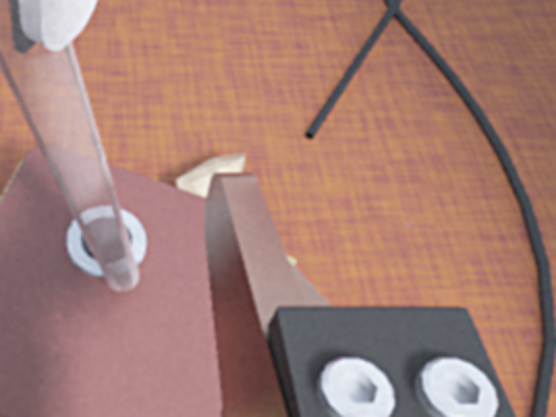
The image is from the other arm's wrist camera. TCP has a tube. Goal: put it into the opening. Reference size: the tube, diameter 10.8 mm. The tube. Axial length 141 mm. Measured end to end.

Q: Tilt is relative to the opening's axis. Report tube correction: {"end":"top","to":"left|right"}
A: {"end":"top","to":"right"}
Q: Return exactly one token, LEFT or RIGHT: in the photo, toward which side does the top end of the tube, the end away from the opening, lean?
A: LEFT
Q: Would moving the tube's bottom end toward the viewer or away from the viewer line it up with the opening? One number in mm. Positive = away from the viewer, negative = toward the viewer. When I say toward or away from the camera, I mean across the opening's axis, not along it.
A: 12.3
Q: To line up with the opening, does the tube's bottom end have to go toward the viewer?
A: no
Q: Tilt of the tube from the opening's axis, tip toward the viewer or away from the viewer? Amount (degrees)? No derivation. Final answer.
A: 9° away
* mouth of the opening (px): (106, 239)
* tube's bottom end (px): (122, 275)
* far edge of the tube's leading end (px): (124, 258)
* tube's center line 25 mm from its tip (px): (112, 249)
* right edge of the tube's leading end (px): (139, 277)
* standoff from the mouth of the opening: 1.6 mm
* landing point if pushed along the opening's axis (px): (121, 277)
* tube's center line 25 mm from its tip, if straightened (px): (129, 239)
